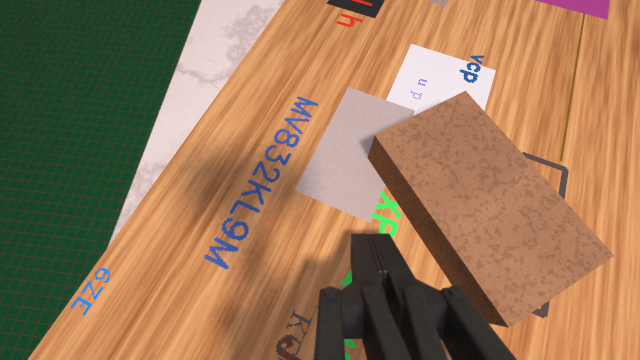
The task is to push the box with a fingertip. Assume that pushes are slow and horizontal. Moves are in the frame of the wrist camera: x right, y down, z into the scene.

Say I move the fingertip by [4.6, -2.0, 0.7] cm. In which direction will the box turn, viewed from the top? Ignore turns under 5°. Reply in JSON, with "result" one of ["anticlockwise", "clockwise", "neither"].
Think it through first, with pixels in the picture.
The push goes from [369, 246] to [451, 206].
In the picture, it goes mostly right.
The center of mass is at [470, 198].
The push's line passes through the center of mass.
Pushing right, through the center of mass, slides it with almost no turn.
Answer: {"result": "neither"}

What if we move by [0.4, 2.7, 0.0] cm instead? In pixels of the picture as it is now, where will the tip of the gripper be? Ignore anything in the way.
[378, 298]
